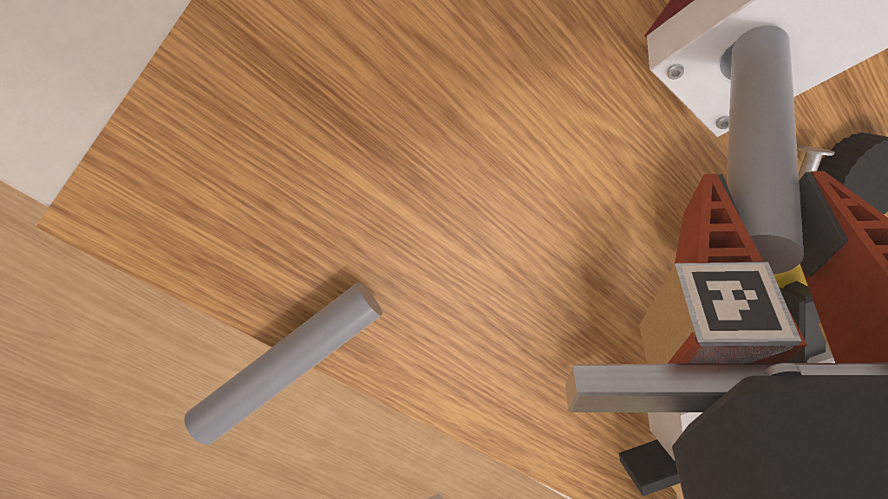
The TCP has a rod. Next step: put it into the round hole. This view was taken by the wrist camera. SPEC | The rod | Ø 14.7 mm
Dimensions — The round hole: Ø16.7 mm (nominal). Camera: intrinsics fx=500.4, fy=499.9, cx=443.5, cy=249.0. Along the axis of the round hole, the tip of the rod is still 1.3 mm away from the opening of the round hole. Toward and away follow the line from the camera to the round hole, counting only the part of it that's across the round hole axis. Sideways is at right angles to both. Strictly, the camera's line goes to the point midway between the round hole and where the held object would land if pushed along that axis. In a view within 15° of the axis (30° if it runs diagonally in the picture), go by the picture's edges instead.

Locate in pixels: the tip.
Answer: x=760, y=48

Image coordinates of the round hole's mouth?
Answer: x=750, y=60

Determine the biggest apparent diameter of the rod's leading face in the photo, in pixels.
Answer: 60

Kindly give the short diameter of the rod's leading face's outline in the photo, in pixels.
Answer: 42

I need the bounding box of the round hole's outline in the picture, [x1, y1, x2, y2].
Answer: [720, 35, 782, 83]

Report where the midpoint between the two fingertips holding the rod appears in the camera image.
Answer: x=750, y=192

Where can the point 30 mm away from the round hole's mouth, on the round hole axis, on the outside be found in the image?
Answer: x=768, y=126

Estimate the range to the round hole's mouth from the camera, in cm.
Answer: 19.0 cm

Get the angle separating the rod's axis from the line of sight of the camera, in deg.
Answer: 34

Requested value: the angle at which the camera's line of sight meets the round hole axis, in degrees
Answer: 38

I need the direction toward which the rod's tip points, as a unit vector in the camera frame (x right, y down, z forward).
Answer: [0.32, -0.79, 0.52]

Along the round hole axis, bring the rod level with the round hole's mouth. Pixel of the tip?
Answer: x=759, y=46

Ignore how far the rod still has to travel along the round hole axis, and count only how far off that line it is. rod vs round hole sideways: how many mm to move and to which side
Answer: 3.1 mm, left

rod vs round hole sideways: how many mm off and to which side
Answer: 3.1 mm, right

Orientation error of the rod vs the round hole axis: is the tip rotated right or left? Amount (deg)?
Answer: 8 degrees right

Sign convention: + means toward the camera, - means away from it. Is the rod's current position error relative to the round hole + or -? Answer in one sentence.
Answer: The error is +.

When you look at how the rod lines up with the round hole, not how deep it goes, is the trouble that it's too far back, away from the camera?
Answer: No

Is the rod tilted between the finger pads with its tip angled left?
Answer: no
